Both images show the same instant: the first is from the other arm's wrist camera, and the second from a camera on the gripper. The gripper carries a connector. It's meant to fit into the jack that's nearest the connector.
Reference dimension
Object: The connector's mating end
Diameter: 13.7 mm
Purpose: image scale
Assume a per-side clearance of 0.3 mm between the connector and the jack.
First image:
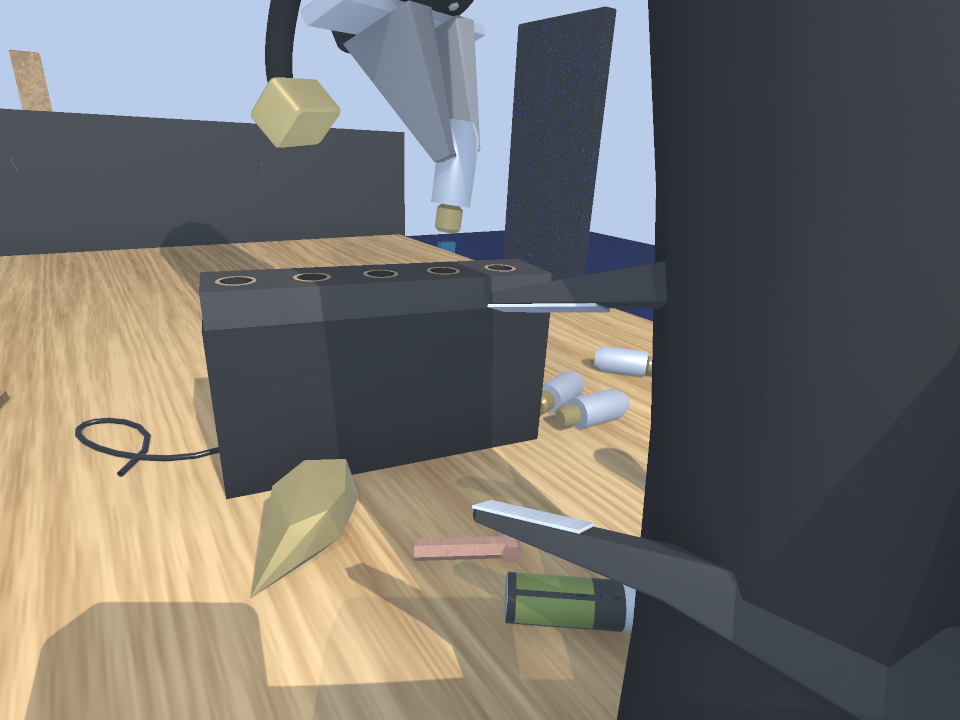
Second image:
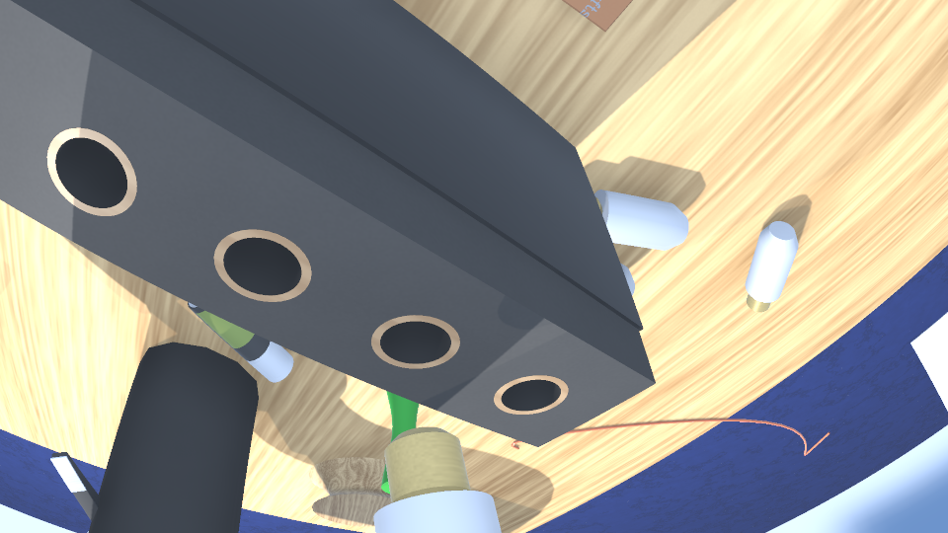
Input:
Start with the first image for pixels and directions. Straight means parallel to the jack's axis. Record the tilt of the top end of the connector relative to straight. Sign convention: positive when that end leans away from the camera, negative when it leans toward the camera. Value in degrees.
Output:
5°
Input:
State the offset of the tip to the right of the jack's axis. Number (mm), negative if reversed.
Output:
1.5
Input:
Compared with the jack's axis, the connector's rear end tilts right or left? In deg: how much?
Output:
6° right
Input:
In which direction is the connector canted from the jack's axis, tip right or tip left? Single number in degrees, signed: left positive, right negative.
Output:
6
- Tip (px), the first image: x=447, y=232
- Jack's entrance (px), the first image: x=443, y=270
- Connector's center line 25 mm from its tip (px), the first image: x=453, y=182
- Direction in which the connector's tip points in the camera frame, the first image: [-0.15, 0.95, 0.27]
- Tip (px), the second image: x=420, y=438
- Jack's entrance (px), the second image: x=415, y=343
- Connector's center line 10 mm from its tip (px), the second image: x=429, y=489
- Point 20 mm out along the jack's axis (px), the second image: x=416, y=432
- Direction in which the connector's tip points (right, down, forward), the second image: [-0.20, -0.73, 0.65]
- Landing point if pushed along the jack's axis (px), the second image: x=419, y=347
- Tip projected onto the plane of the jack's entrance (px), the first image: x=446, y=270
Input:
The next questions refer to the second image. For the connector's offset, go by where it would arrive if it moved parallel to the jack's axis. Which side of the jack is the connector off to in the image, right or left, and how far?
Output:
Right, 0.7 mm
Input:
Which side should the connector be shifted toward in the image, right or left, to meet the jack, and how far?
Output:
Left, 0.7 mm
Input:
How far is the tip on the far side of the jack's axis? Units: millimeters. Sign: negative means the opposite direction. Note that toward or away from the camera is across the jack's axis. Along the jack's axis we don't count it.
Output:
1.3
